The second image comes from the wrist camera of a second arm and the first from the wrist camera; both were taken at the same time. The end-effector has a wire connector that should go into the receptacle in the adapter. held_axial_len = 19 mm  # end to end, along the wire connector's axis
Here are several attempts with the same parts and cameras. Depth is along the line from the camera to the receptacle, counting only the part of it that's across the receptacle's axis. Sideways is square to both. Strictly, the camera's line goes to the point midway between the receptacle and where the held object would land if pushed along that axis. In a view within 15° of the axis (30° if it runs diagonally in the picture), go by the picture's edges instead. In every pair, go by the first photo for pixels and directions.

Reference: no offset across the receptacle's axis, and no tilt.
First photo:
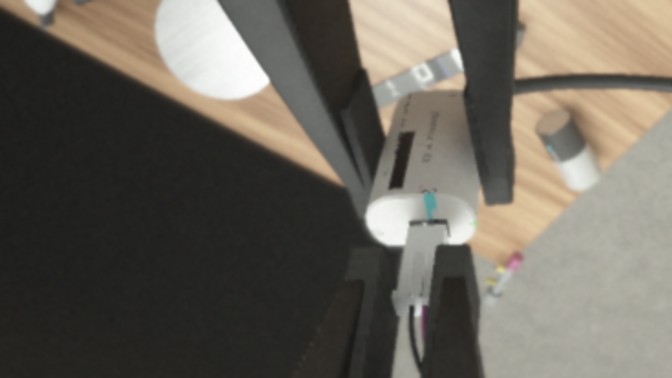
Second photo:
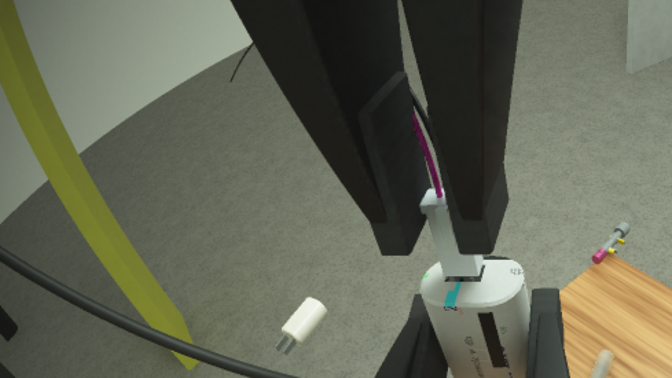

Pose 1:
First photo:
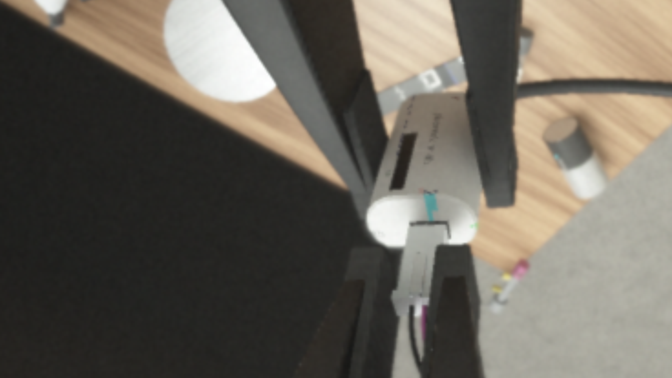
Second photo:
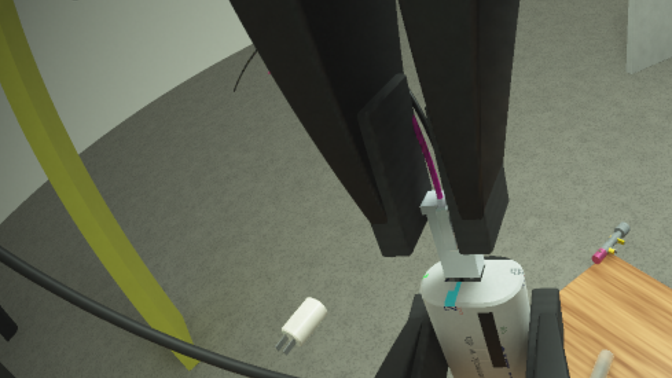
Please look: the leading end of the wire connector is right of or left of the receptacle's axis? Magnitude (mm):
Left, 0.2 mm
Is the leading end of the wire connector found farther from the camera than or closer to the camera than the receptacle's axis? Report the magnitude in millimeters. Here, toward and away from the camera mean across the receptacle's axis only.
Farther, 0.1 mm
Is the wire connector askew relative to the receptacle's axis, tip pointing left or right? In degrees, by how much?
Left, 1 degree
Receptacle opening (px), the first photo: [430, 230]

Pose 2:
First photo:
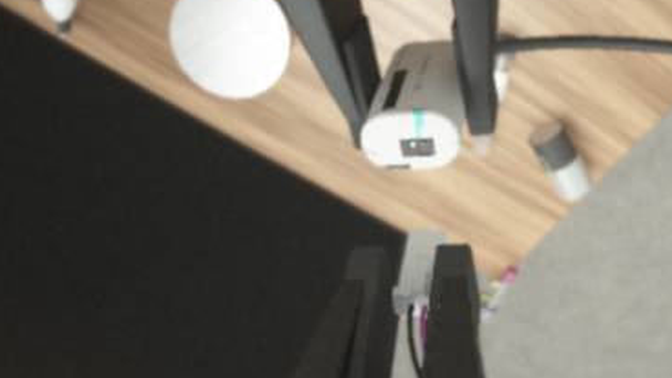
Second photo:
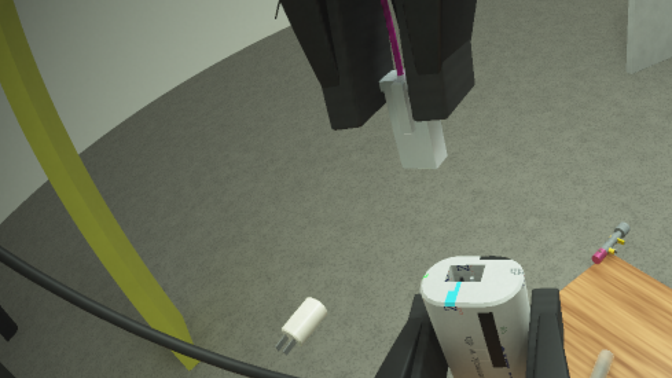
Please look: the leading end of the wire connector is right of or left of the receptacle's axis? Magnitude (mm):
Right, 6.9 mm
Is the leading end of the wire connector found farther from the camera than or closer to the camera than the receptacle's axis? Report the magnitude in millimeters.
Farther, 3.8 mm
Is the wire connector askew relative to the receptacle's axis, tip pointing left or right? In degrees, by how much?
0 degrees
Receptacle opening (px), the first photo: [417, 147]

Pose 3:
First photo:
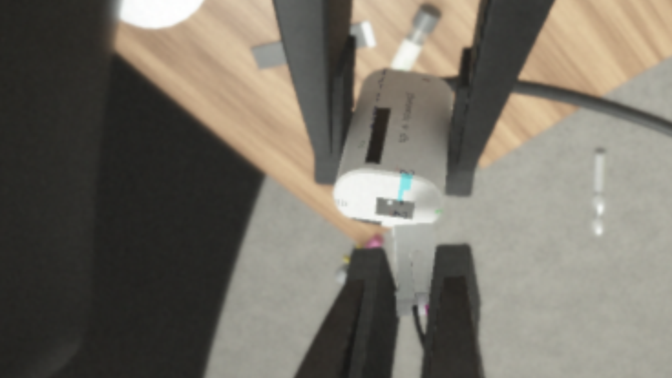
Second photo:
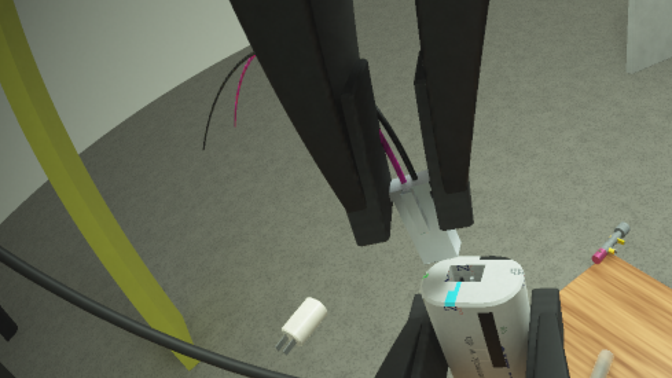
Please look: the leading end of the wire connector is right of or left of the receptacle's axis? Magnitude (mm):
Right, 4.3 mm
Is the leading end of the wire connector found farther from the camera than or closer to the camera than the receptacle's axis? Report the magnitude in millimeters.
Farther, 1.1 mm
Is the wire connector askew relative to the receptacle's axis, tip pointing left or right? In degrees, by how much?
Left, 9 degrees
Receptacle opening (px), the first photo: [394, 208]

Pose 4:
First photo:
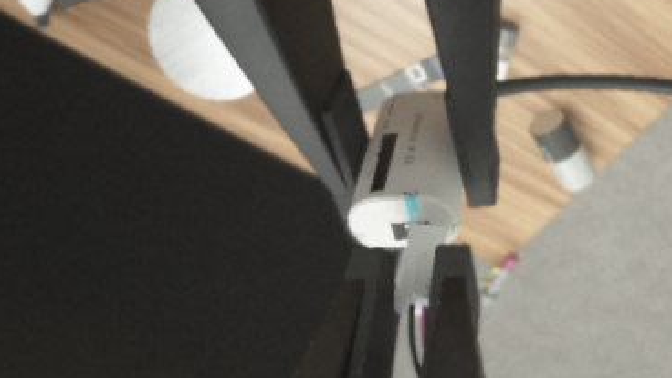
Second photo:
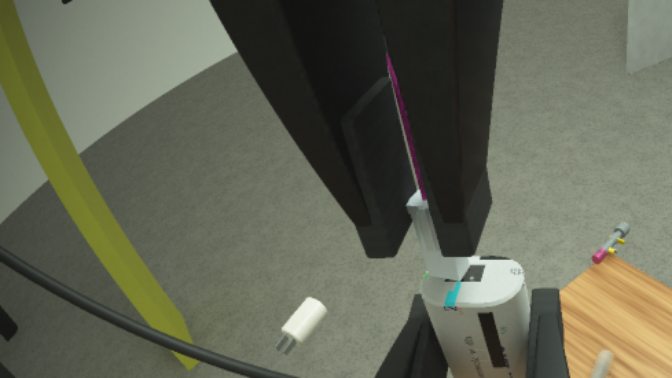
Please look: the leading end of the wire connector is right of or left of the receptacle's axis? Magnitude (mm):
Right, 3.5 mm
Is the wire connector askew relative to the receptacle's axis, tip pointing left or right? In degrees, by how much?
0 degrees
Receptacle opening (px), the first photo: [411, 231]

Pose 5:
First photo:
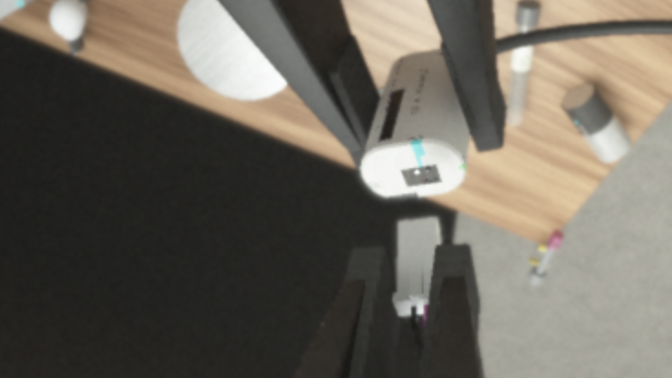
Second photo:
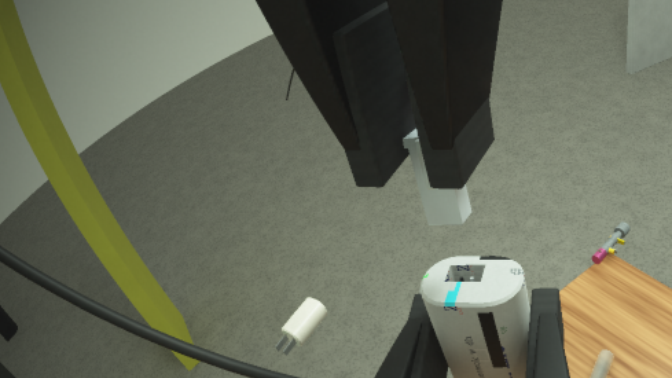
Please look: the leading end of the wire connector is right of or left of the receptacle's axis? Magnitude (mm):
Right, 1.5 mm
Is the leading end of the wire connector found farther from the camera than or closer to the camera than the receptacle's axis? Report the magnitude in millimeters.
Farther, 1.1 mm
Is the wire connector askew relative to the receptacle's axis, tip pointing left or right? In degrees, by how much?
Left, 7 degrees
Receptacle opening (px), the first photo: [421, 176]
